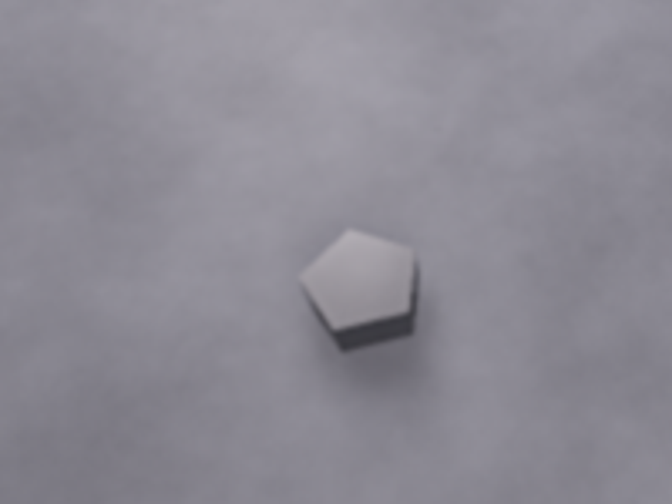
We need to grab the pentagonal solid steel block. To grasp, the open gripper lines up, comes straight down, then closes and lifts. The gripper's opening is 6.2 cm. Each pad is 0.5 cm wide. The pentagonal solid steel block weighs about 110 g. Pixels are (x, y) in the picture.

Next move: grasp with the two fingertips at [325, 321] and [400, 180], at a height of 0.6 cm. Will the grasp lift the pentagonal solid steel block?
No.
